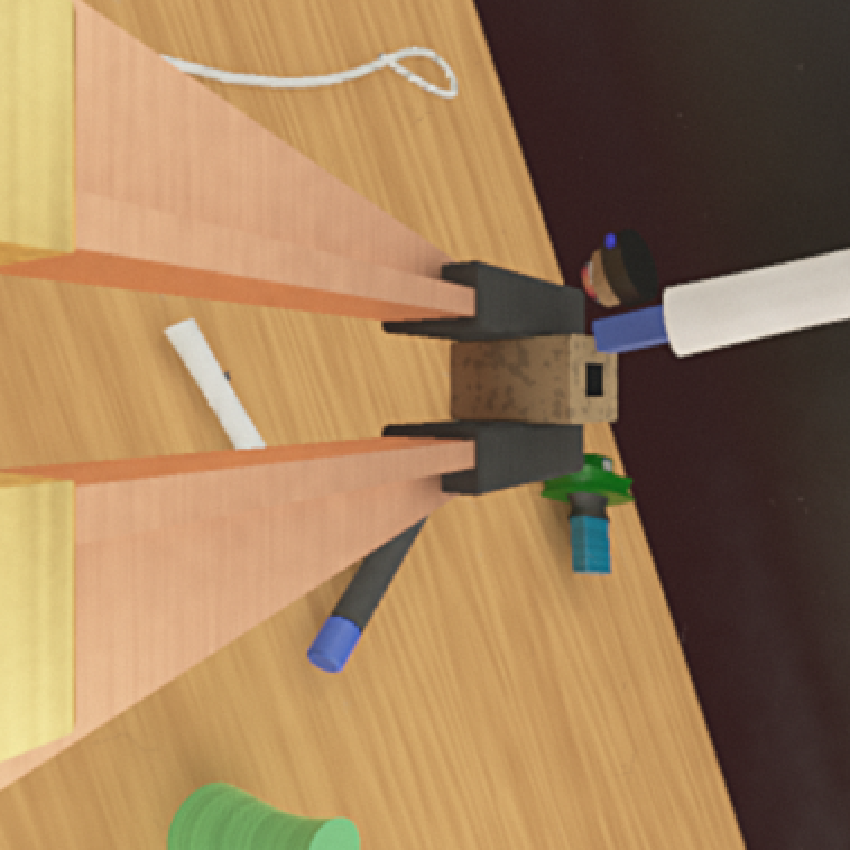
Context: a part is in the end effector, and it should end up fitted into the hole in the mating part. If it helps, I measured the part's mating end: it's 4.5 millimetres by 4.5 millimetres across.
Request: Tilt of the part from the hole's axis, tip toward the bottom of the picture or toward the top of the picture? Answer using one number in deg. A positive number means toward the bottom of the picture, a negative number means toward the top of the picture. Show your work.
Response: Tip at x=600, y=338
30 mm back along its center line: x=809, y=292
If it were straight, that would be at x=804, y=327
The difference has a component of 36.6 px toward the top of the picture
At about 7.91 px/mm, that's 36.6 / 7.91 = 4.6 mm
Its rear end leans asin(4.6 / 30) = 9° that way, so its tip points toward the bottom of the picture
So: +9

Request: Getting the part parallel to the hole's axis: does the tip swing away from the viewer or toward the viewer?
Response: away

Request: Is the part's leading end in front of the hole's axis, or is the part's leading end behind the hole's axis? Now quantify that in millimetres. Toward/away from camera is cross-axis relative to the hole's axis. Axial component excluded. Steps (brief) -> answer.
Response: Tip at x=600, y=338, hole at x=594, y=379
Gap along the axis ≈ 0.8 mm
Pushed straight in, it lands at x=596, y=338
Its miss has a component of 3.0 px away from the viewer
Scale that way ≈ 3.6 px/mm
Offset = 3.0 / 3.6 = 0.8 mm
So: behind, 0.8 mm

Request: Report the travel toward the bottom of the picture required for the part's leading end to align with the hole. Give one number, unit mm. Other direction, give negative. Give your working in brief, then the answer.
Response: Tip at x=600, y=338, hole at x=594, y=379
Gap along the axis ≈ 0.8 mm
Pushed straight in, it lands at x=596, y=338
Its miss has a component of 41.2 px toward the top of the picture
Scale that way ≈ 6.63 px/mm
Offset = 41.2 / 6.63 = 6.2 mm
So: +6.2

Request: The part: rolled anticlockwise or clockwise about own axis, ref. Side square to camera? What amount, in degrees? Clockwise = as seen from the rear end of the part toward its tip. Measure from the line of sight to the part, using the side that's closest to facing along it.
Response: Unclear from this view: probably between 32° clockwise and 1° anticlockwise. I'd look again from closer, or from another side.
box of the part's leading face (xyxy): [592, 321, 608, 354]
